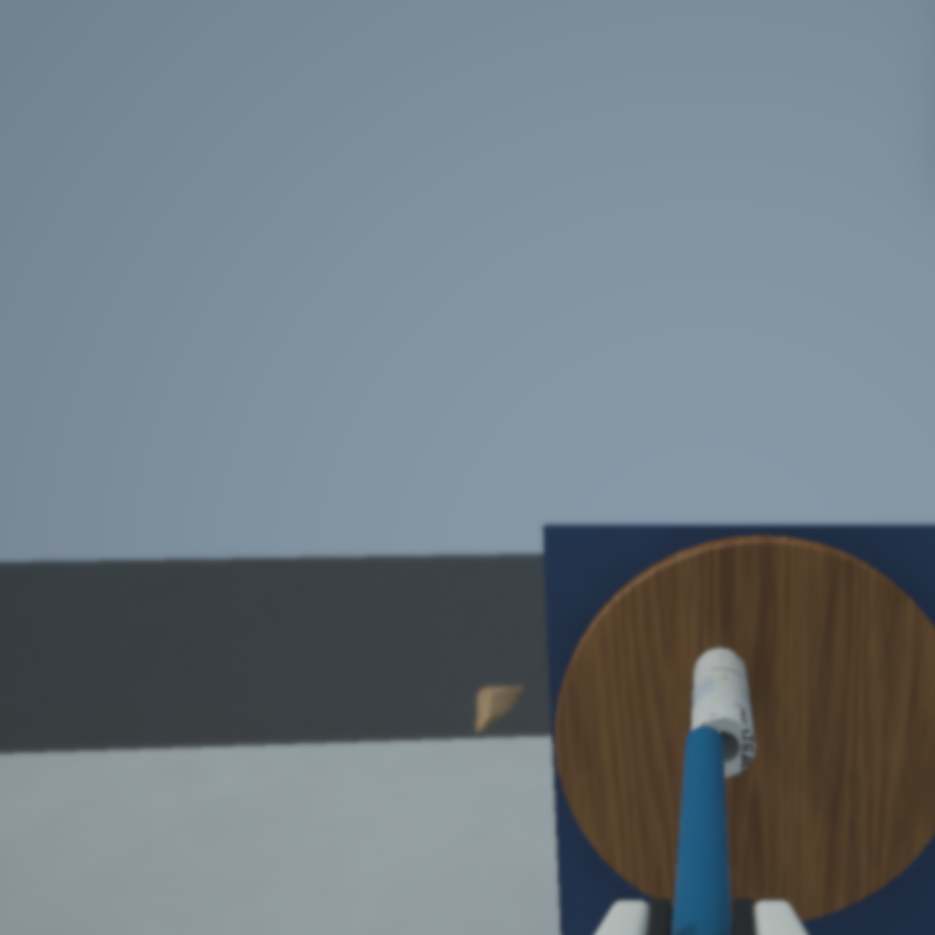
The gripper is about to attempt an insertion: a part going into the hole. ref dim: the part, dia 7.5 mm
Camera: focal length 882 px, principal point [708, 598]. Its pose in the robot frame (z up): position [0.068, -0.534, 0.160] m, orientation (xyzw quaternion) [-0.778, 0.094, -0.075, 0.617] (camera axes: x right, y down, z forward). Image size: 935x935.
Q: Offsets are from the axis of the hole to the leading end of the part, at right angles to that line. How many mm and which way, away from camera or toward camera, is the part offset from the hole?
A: 10.3 mm toward the camera.
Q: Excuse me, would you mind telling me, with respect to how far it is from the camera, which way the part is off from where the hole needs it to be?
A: Too near the camera
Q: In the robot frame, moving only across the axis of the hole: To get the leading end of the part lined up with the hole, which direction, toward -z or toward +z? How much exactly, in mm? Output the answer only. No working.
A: 10.2 mm -z
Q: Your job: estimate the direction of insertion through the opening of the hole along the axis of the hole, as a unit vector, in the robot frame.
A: [0.24, 0.97, 0.00]
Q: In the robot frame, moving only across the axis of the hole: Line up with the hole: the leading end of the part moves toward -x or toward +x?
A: +x
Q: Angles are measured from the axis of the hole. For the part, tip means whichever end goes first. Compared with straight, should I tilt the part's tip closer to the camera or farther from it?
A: Closer to the camera.
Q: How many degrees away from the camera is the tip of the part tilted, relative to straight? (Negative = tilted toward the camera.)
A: 2°
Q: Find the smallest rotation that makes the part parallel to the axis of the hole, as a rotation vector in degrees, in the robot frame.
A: [2, -1, 0]
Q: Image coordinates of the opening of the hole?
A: [722, 747]
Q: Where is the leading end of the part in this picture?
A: [704, 722]
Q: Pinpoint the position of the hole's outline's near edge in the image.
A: [722, 731]
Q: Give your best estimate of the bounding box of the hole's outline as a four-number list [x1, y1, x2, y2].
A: [705, 731, 740, 763]
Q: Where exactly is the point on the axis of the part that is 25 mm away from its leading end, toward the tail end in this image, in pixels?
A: [704, 766]
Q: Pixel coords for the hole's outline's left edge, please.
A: [705, 747]
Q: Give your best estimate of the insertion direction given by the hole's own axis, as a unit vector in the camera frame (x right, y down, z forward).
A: [0.00, -0.23, 0.97]
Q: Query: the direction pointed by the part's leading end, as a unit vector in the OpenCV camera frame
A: [0.00, -0.19, 0.98]
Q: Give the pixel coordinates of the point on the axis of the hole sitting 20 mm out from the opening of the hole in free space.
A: [724, 785]
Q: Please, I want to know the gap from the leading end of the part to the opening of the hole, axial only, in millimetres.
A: 10.8
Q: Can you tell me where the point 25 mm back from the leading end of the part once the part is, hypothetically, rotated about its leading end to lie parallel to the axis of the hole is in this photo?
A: [704, 771]
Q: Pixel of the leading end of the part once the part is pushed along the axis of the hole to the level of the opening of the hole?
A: [705, 705]
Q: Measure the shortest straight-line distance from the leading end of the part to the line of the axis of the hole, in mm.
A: 11.0
